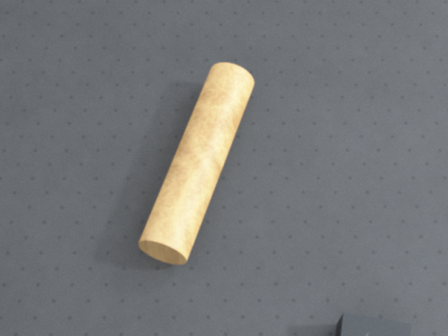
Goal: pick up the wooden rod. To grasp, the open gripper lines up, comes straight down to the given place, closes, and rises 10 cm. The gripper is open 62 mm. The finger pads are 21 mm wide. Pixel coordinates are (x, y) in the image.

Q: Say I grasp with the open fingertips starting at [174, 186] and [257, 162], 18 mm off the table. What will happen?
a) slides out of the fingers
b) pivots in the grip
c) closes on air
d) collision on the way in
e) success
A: d
